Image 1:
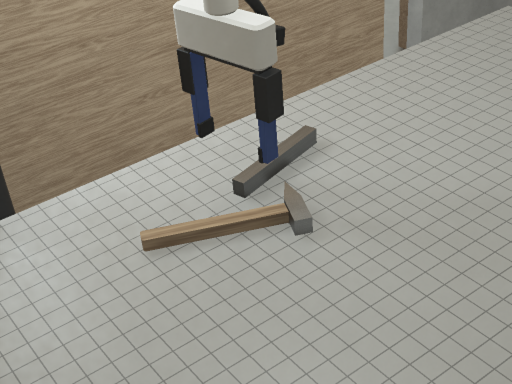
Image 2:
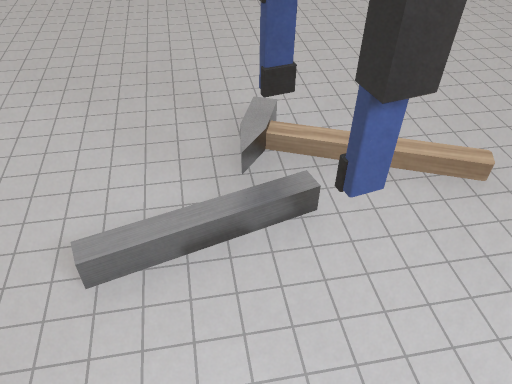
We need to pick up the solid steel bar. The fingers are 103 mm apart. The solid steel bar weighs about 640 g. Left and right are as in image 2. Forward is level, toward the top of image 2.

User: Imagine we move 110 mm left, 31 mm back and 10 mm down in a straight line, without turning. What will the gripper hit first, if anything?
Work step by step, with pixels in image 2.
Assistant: Path of the gripper's tip: (311, 132) to (132, 173)
Height above the table: 71 mm to 61 mm
Nothing is in the way.
Answer: Nothing
